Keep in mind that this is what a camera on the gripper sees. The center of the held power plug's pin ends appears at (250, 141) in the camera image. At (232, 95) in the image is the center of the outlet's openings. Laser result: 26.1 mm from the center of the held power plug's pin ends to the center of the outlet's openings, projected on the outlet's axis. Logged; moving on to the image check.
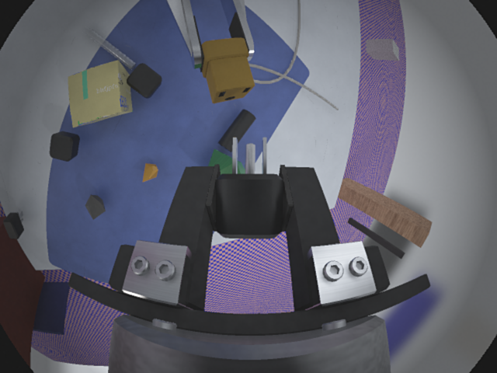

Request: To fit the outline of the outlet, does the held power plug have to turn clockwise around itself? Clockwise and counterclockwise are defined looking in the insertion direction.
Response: yes
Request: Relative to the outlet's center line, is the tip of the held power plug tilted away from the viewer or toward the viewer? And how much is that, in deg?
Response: 15° away
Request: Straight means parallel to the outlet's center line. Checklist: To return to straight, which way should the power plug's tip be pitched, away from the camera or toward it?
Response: The tip should be pitched 15° toward the camera.
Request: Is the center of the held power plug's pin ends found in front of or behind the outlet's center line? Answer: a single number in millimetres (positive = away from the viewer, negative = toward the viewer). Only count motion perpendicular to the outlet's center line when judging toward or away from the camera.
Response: -8.9
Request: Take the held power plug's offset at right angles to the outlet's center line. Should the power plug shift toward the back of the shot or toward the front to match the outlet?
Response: Toward the back
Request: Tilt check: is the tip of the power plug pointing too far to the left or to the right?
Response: right
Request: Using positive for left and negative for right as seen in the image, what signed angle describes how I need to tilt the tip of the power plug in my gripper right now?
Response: 15°
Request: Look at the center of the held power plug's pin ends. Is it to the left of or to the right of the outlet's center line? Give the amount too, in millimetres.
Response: 2.6 mm right
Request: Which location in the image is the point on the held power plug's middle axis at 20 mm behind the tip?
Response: (249, 184)
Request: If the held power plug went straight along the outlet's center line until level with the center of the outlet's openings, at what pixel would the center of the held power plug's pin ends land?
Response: (236, 89)
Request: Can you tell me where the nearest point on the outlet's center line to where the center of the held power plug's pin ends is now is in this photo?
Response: (244, 142)
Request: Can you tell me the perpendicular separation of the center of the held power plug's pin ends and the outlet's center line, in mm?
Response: 9.3
